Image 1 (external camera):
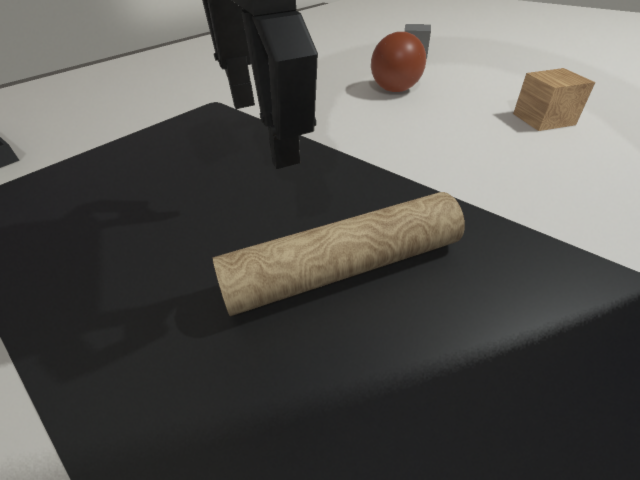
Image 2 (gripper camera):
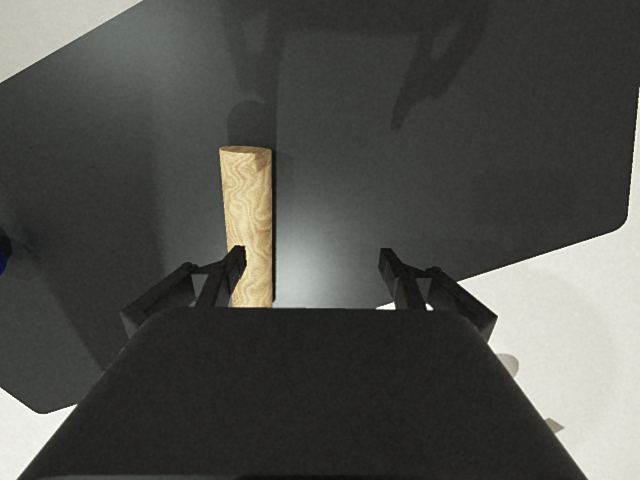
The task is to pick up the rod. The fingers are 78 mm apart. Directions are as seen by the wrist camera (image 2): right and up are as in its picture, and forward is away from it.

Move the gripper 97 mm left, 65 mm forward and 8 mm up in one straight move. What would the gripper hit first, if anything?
The rod

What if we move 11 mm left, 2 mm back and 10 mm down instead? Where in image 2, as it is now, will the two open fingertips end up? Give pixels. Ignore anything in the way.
(226, 272) and (361, 274)

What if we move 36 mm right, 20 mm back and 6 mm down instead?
(305, 269) and (456, 272)

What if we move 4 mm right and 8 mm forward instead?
(255, 254) and (382, 256)

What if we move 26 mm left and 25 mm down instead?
(201, 298) and (334, 300)
